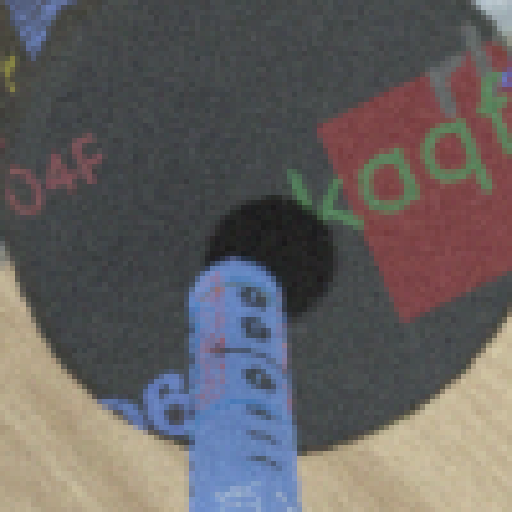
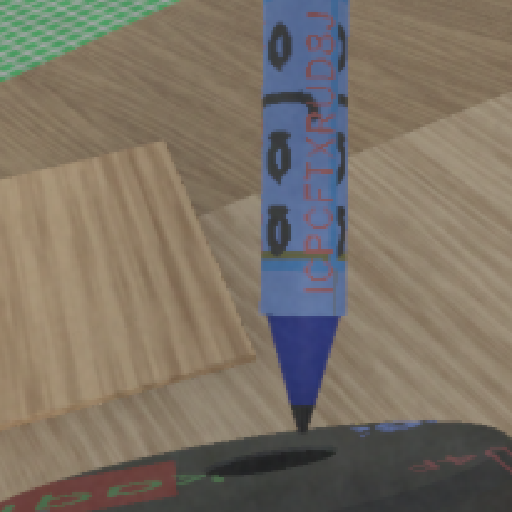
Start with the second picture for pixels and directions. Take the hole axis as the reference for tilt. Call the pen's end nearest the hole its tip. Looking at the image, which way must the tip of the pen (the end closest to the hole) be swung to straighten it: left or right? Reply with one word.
right
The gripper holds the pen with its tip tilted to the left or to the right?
The tip is tilted to the left.
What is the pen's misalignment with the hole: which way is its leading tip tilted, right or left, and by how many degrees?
Left, 10.1 degrees
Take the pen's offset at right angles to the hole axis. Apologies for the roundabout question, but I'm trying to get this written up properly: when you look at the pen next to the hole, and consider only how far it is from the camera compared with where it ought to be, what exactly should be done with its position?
Move it farther from the camera
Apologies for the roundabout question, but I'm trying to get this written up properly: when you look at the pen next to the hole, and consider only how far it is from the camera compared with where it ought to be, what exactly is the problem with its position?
It's too close to the camera
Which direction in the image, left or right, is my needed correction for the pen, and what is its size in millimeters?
Left, 3.2 mm
